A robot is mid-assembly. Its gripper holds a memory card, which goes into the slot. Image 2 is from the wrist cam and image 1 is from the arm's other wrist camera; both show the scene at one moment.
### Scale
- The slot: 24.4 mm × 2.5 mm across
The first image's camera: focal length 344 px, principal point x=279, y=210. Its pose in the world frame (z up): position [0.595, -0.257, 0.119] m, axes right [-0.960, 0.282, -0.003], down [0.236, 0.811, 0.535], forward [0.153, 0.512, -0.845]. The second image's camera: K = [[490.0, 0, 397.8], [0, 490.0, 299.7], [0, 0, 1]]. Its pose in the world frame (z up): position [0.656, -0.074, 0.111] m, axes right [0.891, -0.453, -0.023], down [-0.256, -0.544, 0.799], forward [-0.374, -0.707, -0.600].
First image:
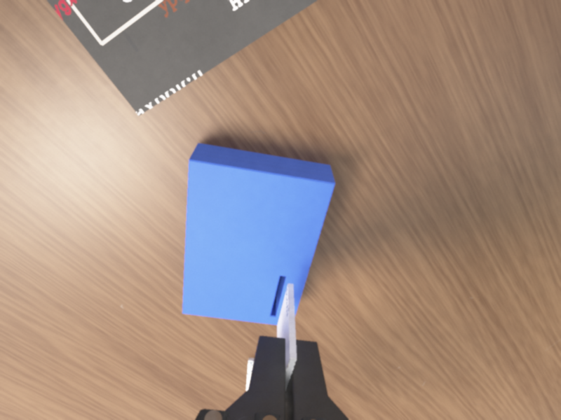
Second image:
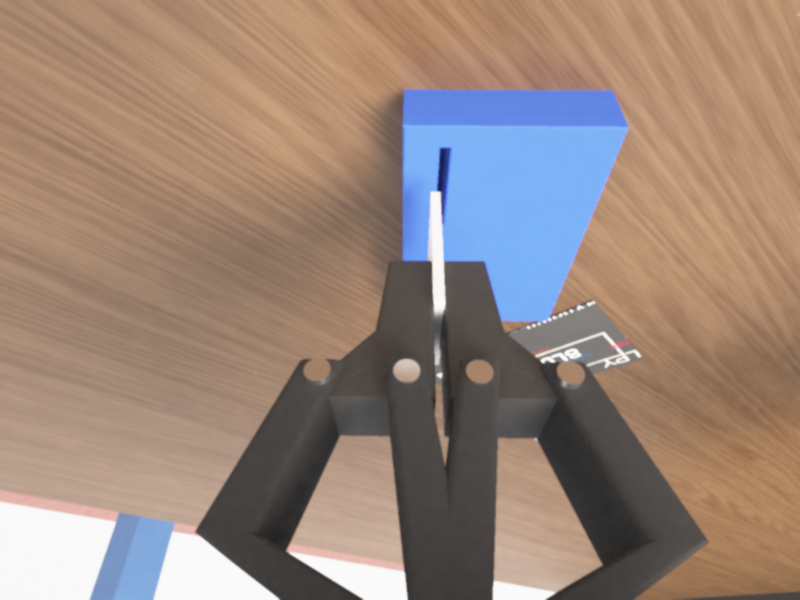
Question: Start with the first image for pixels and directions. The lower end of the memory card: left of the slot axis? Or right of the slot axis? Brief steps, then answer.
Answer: Leading end at x=285, y=304, slot at x=277, y=297
Gap along the axis ≈ 8.5 mm
Pushed straight in, it lands at x=284, y=289
Its miss has a component of 6.9 px right
Scale that way ≈ 2.36 px/mm
Offset = 6.9 / 2.36 = 2.9 mm
Final answer: Right

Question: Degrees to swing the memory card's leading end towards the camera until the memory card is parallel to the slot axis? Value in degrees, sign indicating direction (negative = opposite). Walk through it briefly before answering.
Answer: If it were straight, the memory card would be seen about 48° from end-on
It's seen about 48° from end-on
Its rear end leans 48 - 48 = 0°
Final answer: 0

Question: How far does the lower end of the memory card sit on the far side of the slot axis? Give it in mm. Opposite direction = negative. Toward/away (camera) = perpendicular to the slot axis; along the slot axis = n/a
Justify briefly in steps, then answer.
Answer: The first image: leading end at x=285, y=304, slot at x=277, y=297
The second image: leading end at x=433, y=228, slot at x=441, y=189
Let g be the gap along the axis, d the offset away from the first image's camera, and s the offset to the right in the first image
s ≈ 2.9 mm
In the first image it looks 2.9 mm out along the axis: 0.73 g + 0.69 d - 0.01 s = 2.9
In the second image it looks 9.3 mm out along the axis: 0.65 g - 0.76 d + 0.06 s = 9.3
Solving: g = 8.5 mm, d = -4.7 mm
Final answer: -4.7

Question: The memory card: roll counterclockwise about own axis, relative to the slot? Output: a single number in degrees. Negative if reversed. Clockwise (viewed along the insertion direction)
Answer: 0
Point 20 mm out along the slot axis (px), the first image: x=277, y=336
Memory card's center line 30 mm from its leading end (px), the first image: x=286, y=375
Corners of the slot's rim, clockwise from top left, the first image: x=280, y=276, x=286, y=277, x=275, y=316, x=270, y=316
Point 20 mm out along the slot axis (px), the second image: x=444, y=248
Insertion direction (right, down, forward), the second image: [0.02, -0.80, 0.60]
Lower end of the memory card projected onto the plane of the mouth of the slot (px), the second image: x=432, y=205
